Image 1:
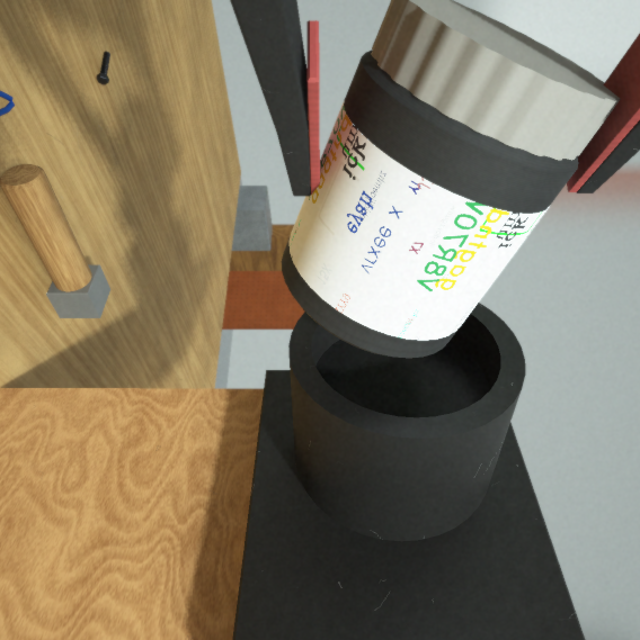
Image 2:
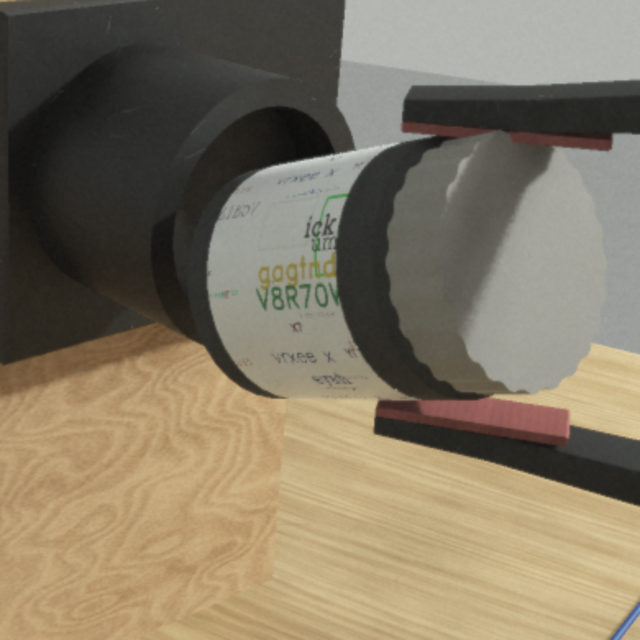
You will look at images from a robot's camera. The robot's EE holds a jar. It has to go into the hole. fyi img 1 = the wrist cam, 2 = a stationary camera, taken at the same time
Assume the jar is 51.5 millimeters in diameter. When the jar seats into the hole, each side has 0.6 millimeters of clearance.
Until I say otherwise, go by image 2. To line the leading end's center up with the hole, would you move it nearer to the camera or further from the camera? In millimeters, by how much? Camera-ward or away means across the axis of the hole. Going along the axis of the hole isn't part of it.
2.1 mm further

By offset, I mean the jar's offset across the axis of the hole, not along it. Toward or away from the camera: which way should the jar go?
Away from the camera

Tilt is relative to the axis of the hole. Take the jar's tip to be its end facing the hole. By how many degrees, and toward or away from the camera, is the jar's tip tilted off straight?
9 degrees, away from the camera.

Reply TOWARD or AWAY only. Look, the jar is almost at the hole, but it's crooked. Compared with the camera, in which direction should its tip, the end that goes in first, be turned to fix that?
TOWARD

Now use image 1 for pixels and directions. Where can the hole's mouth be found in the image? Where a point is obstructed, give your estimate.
(404, 346)

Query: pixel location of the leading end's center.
(366, 293)

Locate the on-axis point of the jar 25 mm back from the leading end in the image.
(408, 219)

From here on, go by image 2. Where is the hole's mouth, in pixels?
(260, 217)

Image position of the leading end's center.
(270, 283)

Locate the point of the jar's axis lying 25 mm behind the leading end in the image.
(352, 276)

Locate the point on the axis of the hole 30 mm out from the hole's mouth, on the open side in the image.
(356, 254)

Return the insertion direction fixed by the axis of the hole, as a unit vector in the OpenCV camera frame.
[-0.58, -0.29, 0.76]

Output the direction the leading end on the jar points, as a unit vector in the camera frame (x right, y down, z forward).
[-0.57, 0.07, 0.82]

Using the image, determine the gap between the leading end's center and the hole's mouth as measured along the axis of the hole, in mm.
12.5

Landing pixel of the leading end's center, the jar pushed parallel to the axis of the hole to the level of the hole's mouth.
(232, 267)

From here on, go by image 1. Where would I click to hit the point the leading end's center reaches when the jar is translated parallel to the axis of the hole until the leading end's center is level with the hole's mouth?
(364, 328)
